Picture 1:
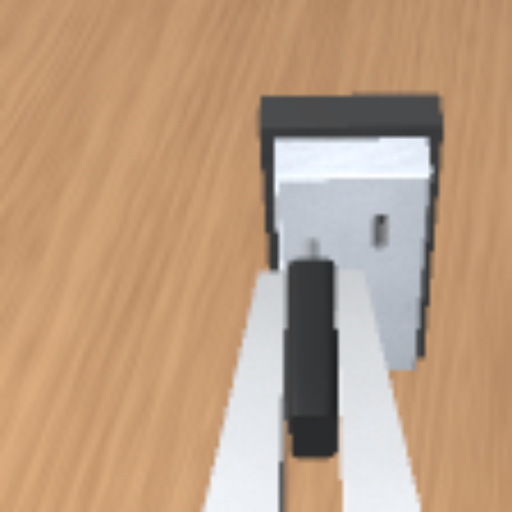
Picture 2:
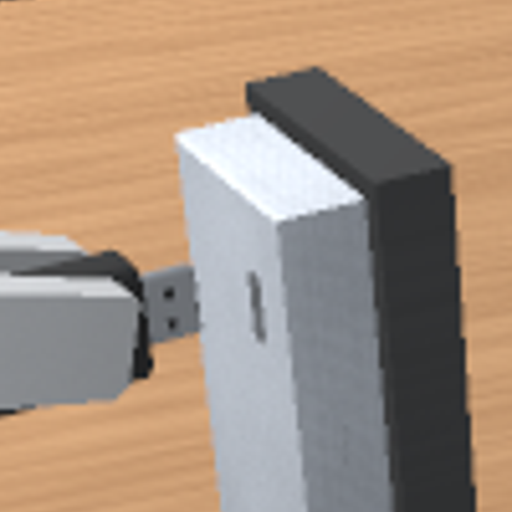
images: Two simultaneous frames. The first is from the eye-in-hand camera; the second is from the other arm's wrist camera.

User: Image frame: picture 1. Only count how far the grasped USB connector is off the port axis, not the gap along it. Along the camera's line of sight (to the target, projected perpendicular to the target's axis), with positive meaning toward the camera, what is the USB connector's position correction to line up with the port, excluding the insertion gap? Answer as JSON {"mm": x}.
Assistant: {"mm": 2.8}
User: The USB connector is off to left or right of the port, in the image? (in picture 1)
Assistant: Left
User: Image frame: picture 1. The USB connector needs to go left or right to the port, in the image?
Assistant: Right
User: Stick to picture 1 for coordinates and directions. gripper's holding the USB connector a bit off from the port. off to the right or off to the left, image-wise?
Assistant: to the left
